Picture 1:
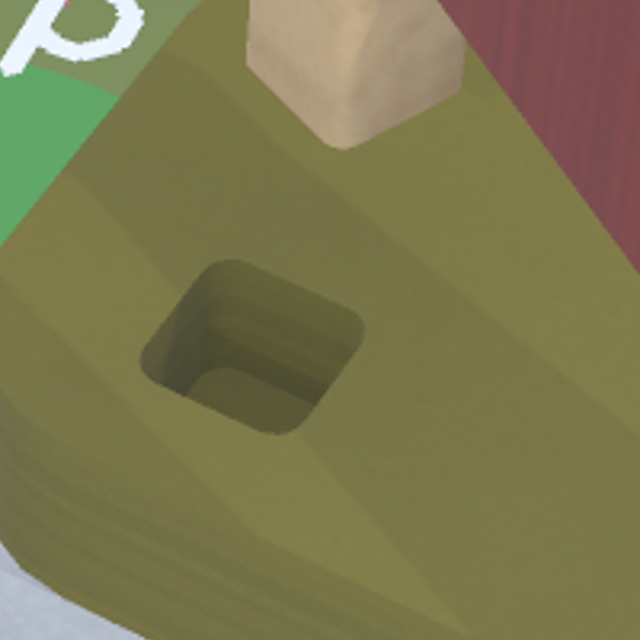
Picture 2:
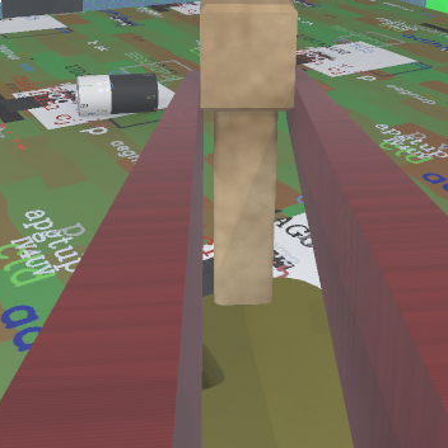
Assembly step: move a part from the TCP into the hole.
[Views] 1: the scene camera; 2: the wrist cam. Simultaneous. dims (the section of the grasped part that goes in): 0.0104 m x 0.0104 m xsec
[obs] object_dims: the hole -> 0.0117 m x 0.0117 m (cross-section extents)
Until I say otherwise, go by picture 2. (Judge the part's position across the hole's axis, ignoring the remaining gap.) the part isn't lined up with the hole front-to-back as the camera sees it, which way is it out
back, away from the camera
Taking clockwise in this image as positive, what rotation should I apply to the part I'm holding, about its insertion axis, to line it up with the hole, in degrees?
-24°
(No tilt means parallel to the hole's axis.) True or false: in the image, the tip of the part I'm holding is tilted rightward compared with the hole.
False
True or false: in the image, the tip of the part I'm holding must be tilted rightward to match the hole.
True
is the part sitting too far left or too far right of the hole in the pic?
too far right
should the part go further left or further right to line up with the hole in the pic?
further left
